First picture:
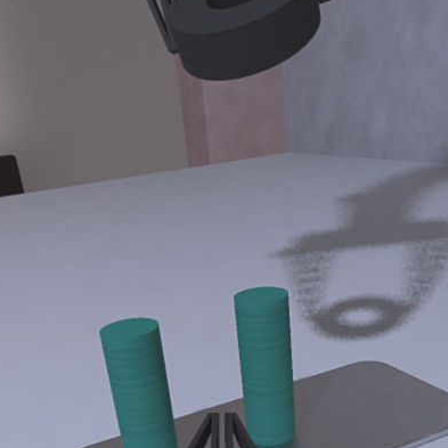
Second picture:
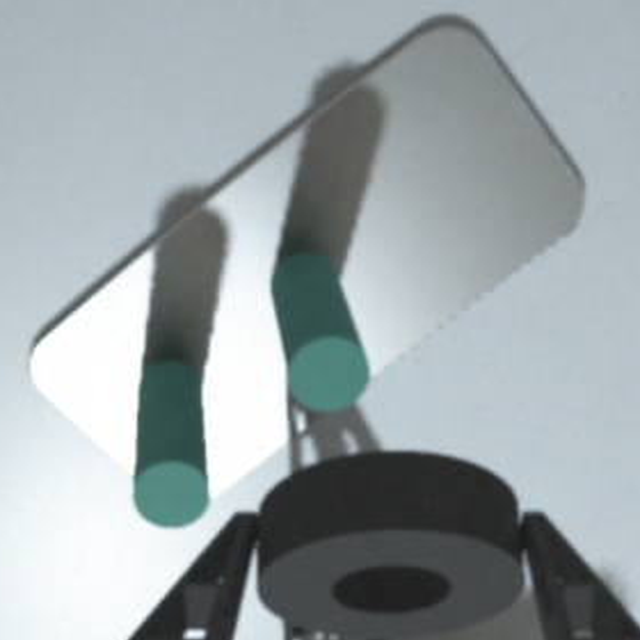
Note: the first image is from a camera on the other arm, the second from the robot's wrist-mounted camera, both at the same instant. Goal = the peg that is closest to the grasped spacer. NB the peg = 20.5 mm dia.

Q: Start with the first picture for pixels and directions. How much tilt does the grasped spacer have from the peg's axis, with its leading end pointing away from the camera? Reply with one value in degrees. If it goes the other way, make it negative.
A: +28
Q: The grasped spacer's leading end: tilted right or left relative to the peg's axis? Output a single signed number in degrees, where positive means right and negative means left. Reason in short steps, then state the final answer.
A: Leading end at (249, 38)
10 mm back along its center line: (241, 6)
If it were straight, that would be at (247, 2)
The difference has a component of 5.7 px left
At about 3.16 px/mm, that's 5.7 / 3.16 = 1.8 mm
Its rear end leans asin(1.8 / 10) = 10° that way, so its leading end points right
So: +10
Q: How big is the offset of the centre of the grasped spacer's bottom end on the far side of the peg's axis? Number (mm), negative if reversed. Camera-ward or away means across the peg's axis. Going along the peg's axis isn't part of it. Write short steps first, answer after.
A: The first picture: leading end at (249, 38), peg at (260, 294)
The second picture: leading end at (388, 515), peg at (329, 375)
Let g be the gap along the axis, d the offset away from the first picture's camera, and s the offset to the right in the first picture
s ≈ 2.6 mm
In the first picture it looks 82.5 mm out along the axis: 0.96 g + 0.29 d = 82.5
In the second picture it looks 27.0 mm out along the axis: 0.46 g - 0.89 d + 0.06 s = 27.0
Solving: g = 82.2 mm, d = 12.3 mm
So: +12.3
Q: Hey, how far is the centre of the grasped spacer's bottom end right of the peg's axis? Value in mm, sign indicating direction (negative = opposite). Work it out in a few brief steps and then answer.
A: Leading end at (249, 38), peg at (260, 294)
Gap along the axis ≈ 82.4 mm
Pushed straight on, it lands at (267, 284)
Its miss has a component of 6.9 px right
Scale that way ≈ 2.63 px/mm
Offset = 6.9 / 2.63 = 2.6 mm
So: +2.6
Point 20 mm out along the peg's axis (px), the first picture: (256, 240)
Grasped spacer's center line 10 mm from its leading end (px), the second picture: (390, 566)
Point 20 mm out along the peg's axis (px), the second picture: (339, 413)
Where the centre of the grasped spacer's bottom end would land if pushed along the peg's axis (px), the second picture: (331, 327)
